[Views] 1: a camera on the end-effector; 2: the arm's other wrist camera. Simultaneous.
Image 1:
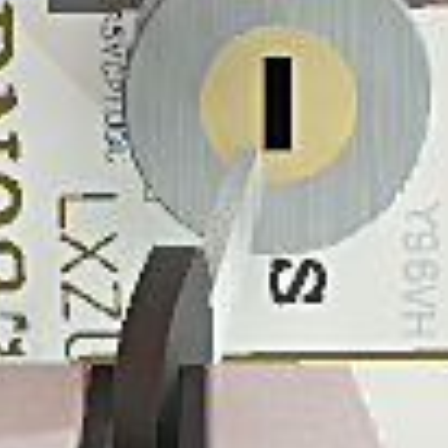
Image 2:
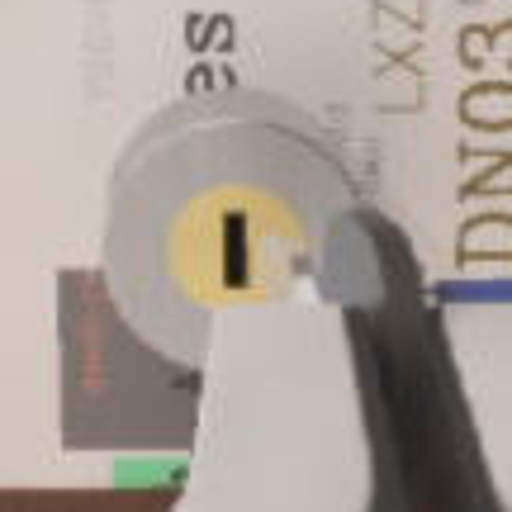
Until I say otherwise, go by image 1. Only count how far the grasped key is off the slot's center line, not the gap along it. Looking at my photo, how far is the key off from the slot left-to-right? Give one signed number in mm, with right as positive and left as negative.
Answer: -2.5 mm
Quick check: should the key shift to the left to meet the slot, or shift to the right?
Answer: It should shift to the right.
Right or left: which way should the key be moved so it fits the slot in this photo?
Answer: right
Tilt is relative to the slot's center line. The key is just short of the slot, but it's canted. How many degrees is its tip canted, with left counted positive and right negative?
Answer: -8.5°
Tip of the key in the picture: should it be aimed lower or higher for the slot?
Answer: lower
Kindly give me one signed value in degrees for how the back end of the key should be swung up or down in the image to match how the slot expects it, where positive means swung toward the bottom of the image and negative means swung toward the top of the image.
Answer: -8.2°
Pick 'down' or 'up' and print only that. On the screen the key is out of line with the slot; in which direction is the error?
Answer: down
